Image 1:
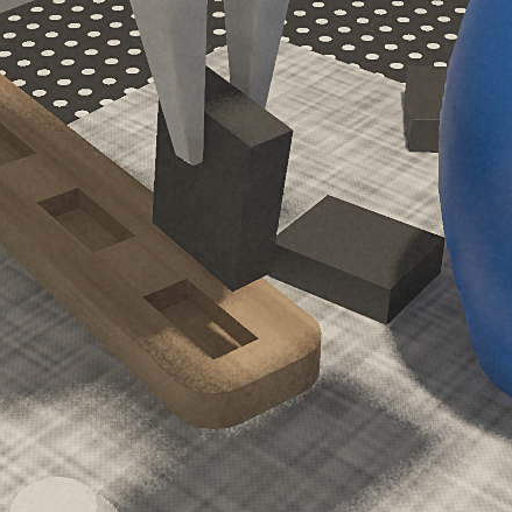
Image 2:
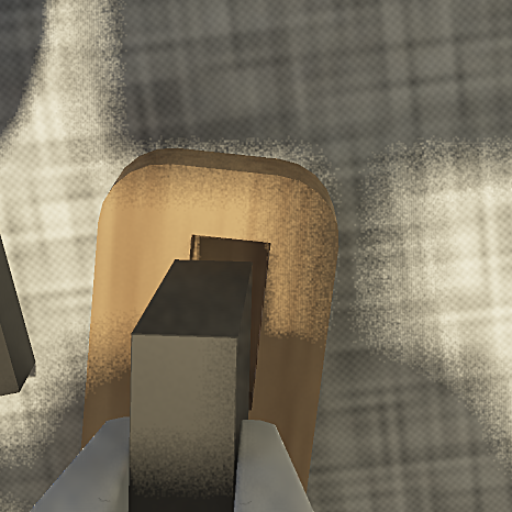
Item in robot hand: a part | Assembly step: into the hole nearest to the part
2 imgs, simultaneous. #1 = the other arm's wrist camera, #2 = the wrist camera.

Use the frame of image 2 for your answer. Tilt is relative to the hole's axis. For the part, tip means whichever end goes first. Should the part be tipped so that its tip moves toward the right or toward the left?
Its tip should move toward the left.
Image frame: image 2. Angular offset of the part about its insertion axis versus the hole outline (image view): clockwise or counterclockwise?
counterclockwise
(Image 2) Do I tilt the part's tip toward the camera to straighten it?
Yes.
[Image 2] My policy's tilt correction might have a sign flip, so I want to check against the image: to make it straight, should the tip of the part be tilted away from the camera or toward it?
The tip should be tilted toward the camera.
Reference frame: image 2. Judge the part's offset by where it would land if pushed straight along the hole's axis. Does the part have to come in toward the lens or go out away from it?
out
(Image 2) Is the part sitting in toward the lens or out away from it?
in
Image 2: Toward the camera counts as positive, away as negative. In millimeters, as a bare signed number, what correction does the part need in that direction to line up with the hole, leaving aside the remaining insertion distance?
-4.6
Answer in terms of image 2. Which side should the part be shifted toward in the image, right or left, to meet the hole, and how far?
Right, 1.0 mm
